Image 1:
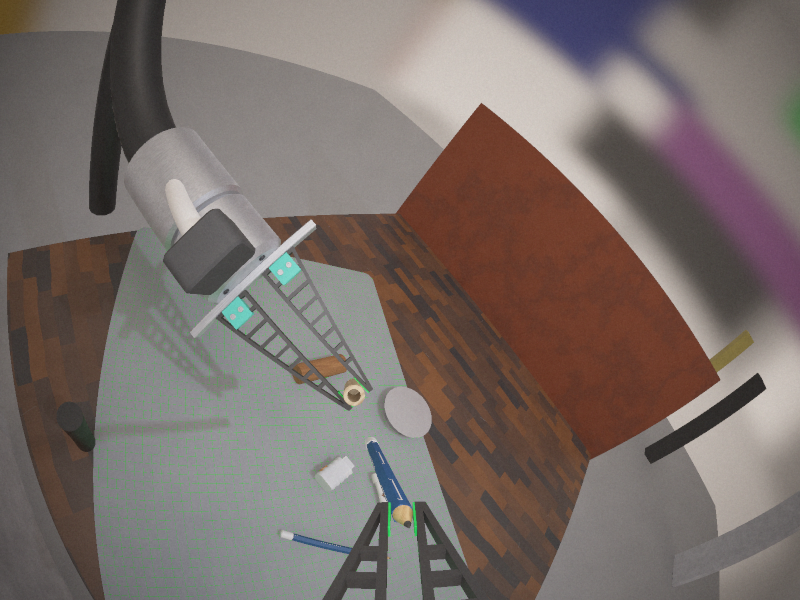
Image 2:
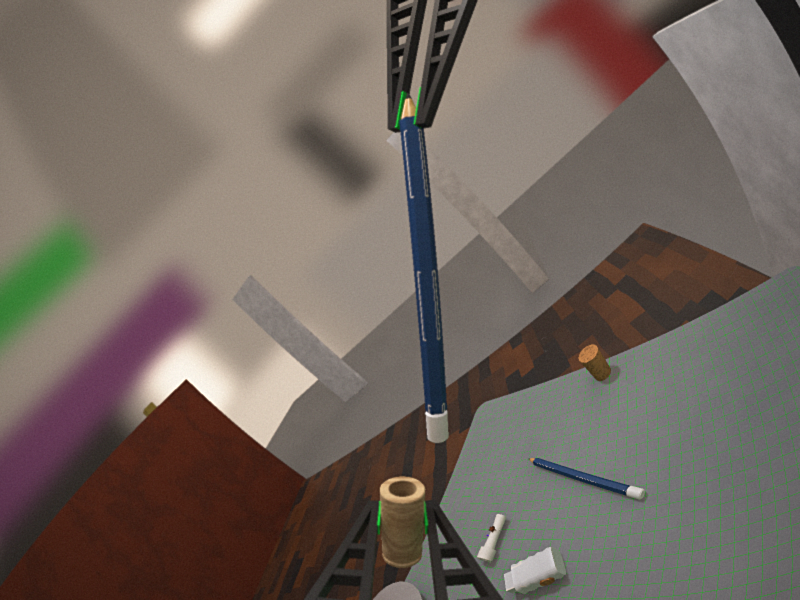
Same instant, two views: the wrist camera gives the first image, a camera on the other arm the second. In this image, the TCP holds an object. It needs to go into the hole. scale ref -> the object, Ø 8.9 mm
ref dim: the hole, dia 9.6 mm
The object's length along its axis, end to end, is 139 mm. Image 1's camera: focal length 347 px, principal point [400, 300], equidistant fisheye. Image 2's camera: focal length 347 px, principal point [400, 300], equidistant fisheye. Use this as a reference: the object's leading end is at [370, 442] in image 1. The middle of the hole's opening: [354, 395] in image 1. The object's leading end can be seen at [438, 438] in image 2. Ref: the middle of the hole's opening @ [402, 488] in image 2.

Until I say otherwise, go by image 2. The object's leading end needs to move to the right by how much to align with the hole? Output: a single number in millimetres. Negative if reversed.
-12.7
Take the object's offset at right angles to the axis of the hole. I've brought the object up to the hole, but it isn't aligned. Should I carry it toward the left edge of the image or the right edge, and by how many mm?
The left edge, 12.7 mm
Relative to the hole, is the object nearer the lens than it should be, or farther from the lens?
Farther
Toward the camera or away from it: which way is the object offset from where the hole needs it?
Away
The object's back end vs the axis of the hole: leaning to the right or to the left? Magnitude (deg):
5.1 degrees left
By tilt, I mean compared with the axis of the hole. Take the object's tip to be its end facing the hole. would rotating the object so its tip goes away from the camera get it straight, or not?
no
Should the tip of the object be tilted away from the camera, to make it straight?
No
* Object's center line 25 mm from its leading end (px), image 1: [374, 450]
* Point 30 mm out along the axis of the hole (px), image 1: [354, 404]
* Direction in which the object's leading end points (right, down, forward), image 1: [-0.17, 0.19, 0.97]
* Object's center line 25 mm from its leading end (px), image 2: [434, 385]
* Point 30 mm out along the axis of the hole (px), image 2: [402, 410]
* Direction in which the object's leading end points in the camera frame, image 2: [0.09, 0.98, 0.15]
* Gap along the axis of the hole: 1.2 mm
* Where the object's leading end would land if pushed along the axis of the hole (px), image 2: [437, 441]
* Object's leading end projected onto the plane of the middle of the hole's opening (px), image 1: [370, 441]
